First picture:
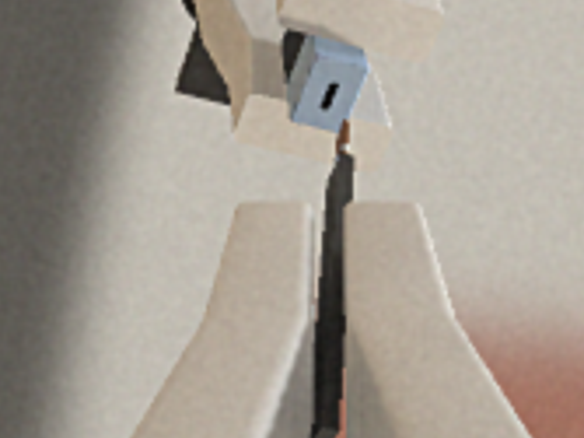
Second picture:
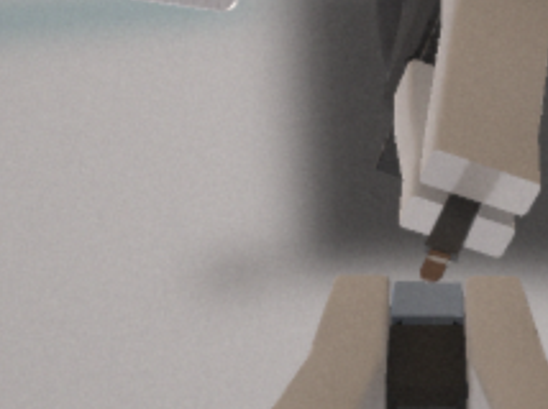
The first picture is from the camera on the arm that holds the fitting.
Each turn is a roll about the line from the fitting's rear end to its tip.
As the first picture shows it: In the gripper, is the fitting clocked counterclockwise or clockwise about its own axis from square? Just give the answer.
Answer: Clockwise
